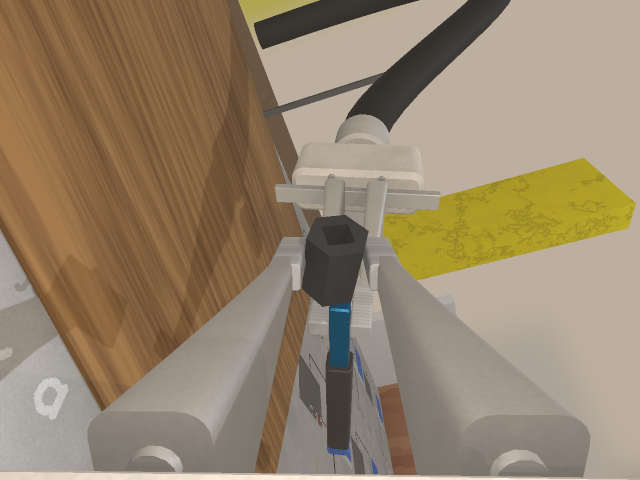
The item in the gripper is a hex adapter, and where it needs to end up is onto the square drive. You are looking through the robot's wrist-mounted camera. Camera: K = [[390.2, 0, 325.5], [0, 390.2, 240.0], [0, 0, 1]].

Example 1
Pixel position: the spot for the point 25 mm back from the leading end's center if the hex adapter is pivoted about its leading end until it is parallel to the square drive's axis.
(329, 234)
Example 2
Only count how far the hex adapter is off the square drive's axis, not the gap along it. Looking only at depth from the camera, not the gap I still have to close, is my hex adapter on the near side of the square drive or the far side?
It's on the near side.
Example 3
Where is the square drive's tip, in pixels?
(340, 302)
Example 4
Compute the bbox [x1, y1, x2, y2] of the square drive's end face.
[330, 295, 349, 309]
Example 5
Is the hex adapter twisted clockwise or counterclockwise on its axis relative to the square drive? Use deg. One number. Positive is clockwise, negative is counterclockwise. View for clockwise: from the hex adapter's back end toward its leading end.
-23
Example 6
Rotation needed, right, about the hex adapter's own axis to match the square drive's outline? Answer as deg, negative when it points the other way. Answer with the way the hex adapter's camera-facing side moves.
-23
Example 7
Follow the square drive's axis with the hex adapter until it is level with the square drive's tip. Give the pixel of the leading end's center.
(330, 318)
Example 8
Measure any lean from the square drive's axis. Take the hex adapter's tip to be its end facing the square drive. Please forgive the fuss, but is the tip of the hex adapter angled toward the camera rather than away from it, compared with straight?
No
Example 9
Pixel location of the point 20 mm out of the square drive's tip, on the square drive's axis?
(340, 268)
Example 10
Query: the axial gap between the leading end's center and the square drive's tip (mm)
19.4 mm
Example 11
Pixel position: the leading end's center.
(329, 285)
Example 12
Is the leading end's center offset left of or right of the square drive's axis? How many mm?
left, 4.4 mm
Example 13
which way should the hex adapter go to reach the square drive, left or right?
right
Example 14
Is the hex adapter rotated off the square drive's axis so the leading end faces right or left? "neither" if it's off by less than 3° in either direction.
left
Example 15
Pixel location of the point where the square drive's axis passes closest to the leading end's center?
(340, 269)
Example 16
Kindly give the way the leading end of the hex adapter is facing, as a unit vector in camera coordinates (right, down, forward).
[-0.10, 0.72, 0.69]
